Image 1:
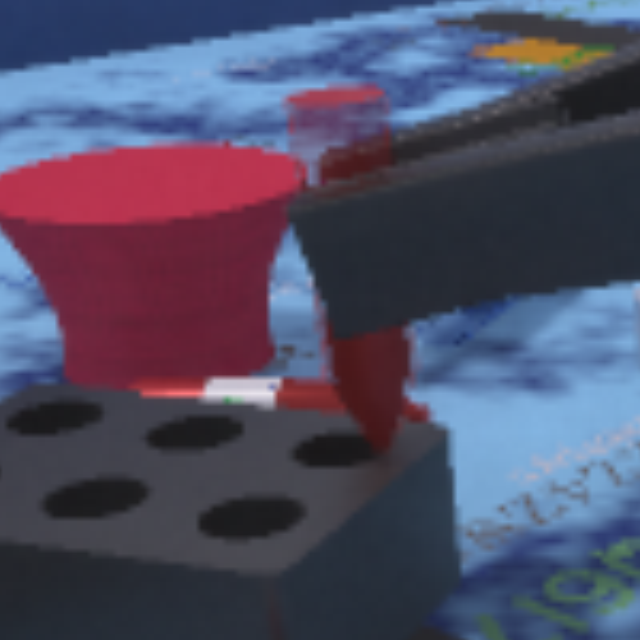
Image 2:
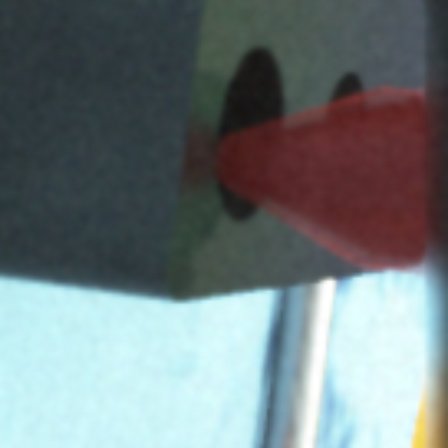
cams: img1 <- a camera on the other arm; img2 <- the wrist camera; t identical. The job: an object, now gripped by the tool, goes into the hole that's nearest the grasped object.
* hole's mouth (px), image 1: (340, 449)
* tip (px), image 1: (382, 446)
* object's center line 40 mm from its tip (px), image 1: (344, 166)
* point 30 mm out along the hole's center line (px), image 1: (318, 243)
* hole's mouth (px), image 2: (252, 133)
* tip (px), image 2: (223, 158)
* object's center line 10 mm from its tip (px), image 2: (355, 174)
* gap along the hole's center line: 0.02 cm
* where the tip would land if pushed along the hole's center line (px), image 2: (221, 158)
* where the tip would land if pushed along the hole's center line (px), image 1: (382, 447)
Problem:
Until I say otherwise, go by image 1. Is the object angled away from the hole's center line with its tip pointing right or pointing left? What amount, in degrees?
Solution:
right, 1.9°
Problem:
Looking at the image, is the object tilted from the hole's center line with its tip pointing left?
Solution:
no
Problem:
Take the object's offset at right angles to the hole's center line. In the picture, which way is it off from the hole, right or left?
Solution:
right
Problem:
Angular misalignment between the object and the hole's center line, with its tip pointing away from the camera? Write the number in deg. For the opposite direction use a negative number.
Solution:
-1.5
